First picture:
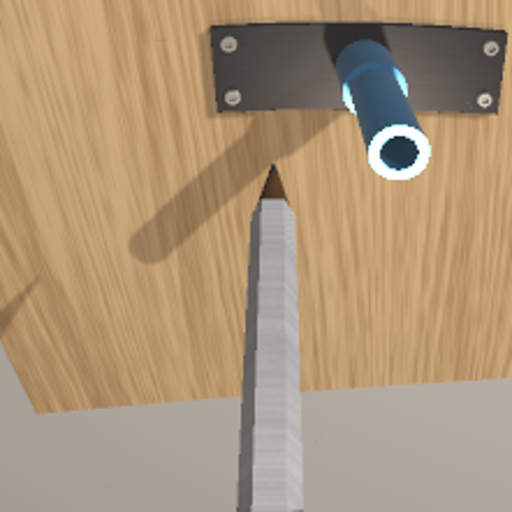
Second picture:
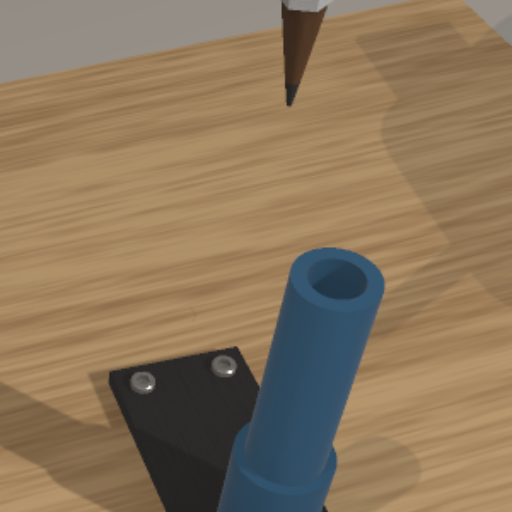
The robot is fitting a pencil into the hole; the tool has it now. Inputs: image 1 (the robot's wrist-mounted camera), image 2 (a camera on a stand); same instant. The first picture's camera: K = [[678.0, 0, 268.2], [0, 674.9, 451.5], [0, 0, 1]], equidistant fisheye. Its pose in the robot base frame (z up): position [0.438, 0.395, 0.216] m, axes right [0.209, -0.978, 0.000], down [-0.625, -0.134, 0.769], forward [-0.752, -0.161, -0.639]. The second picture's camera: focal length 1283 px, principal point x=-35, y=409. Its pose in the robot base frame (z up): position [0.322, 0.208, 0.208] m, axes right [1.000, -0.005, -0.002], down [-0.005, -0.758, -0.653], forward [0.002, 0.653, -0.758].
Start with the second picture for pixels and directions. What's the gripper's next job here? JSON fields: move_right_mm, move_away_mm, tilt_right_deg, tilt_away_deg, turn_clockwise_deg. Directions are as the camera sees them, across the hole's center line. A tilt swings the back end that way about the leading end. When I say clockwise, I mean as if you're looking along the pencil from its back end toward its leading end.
{"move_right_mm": 13.9, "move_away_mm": -25.5, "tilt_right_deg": 3, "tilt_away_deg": 1, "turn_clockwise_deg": 0}
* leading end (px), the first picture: x=273, y=165
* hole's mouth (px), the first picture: x=399, y=153
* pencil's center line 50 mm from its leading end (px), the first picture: x=272, y=320
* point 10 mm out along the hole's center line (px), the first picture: x=406, y=171
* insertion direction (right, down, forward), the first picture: [0.00, -0.77, 0.64]
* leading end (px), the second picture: x=289, y=105
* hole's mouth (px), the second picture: x=337, y=278
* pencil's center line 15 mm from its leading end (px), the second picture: x=301, y=24
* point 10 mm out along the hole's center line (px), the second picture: x=351, y=229
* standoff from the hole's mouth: 11.4 mm
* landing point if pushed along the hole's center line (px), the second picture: x=276, y=161
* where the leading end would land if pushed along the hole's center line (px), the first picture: x=273, y=144

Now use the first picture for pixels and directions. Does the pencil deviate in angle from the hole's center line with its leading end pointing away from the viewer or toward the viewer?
toward

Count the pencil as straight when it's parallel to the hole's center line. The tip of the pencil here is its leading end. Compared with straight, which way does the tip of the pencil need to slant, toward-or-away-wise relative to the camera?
Away from the camera
